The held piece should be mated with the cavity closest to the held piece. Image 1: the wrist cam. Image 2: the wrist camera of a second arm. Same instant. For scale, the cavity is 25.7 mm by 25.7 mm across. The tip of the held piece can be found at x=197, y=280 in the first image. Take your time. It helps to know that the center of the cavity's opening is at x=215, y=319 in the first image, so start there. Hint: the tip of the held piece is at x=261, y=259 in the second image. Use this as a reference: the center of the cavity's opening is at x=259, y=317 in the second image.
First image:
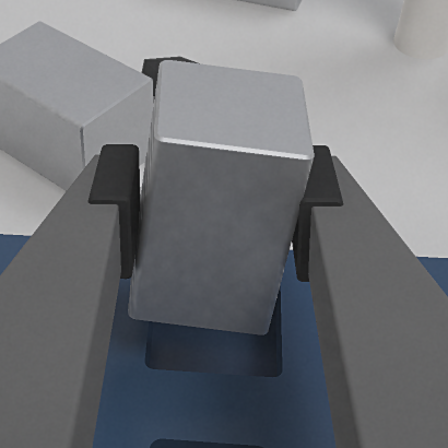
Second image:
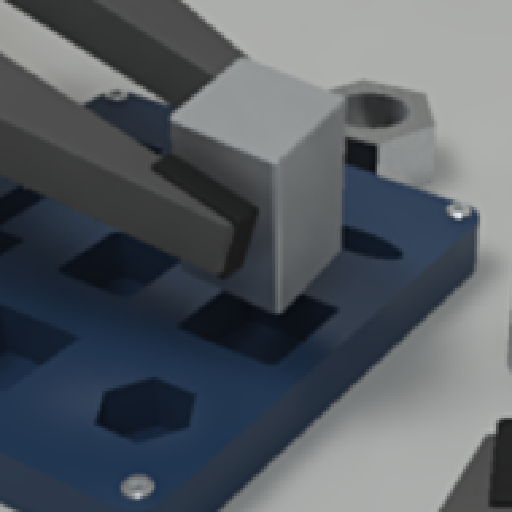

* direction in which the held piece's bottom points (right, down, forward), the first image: [-0.10, 0.82, 0.56]
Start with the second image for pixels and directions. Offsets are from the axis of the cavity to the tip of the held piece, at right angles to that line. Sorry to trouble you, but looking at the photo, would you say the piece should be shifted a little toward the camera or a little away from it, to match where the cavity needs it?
toward
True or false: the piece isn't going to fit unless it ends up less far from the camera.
True
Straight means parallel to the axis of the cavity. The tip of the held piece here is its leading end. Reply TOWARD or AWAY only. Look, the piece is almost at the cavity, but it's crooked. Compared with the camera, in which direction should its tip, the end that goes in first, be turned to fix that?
TOWARD
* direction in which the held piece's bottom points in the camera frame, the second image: [-0.07, 0.68, 0.73]
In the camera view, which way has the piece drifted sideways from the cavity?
To the right
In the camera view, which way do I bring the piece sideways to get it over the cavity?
To the left
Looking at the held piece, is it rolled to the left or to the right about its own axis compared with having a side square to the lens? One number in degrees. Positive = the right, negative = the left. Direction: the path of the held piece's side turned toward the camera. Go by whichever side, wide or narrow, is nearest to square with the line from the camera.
-34
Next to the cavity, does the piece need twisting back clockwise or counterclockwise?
clockwise
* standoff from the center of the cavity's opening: 12 mm
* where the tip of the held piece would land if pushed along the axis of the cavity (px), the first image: x=196, y=323
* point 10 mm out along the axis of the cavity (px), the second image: x=257, y=279
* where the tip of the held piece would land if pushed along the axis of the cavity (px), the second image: x=263, y=308
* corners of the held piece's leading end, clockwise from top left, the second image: x=181, y=270, x=246, y=208, x=340, y=249, x=278, y=314
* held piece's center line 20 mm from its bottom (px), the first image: x=214, y=196
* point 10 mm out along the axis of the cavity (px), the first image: x=216, y=284
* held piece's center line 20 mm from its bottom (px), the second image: x=260, y=185
